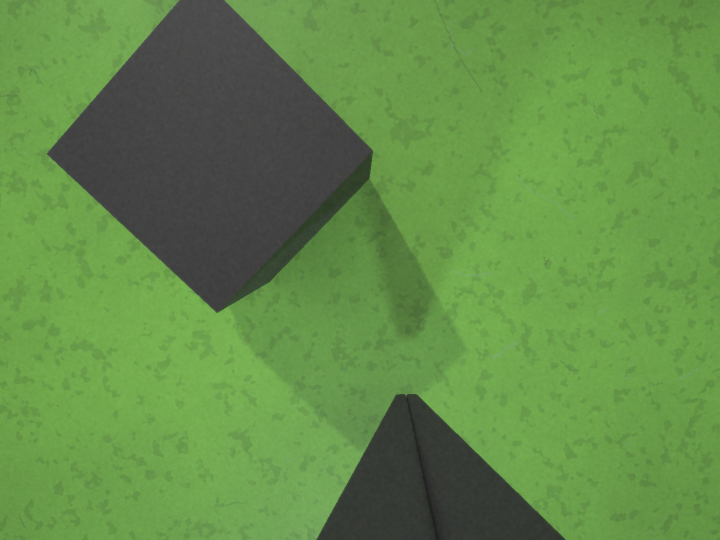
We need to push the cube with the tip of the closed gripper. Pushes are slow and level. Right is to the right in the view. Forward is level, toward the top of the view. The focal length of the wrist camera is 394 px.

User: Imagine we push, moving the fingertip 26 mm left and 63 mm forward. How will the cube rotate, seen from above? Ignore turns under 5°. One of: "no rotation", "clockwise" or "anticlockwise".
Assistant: anticlockwise
